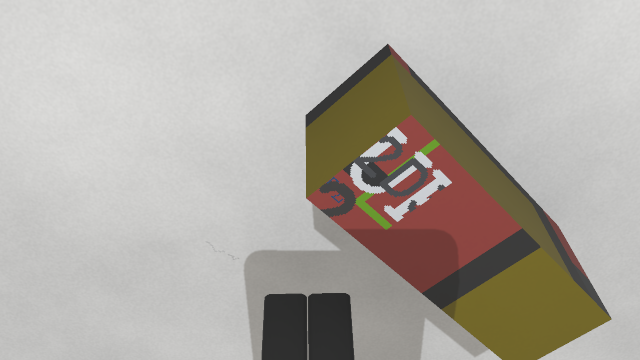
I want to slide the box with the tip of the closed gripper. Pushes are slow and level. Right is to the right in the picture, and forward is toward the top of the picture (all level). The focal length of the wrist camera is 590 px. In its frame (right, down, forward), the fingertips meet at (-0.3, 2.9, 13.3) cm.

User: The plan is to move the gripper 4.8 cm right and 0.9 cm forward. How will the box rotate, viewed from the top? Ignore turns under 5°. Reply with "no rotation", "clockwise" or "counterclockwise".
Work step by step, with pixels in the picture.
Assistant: The push goes from (307, 310) to (528, 276).
In the picture, it goes mostly right.
The center of mass is at (454, 214). Projected to the push's height, it's at (459, 226).
The push's line passes below the center of mass.
Pushing right, below the center of mass, turns it counterclockwise.
Answer: counterclockwise

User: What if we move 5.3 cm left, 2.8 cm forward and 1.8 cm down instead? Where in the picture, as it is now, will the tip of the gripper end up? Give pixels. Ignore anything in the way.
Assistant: (66, 164)

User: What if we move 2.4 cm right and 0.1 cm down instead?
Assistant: (414, 306)

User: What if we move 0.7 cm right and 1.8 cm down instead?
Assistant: (333, 255)
